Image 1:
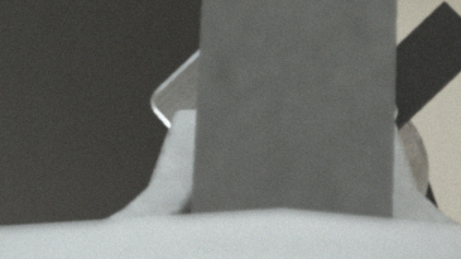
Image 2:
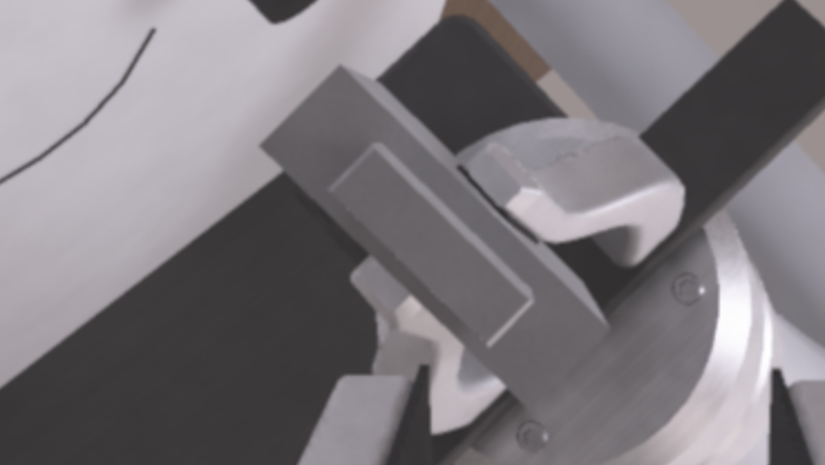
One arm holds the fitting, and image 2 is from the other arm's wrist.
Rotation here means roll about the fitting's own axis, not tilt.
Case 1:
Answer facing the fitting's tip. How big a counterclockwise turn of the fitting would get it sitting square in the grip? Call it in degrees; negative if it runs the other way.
-2
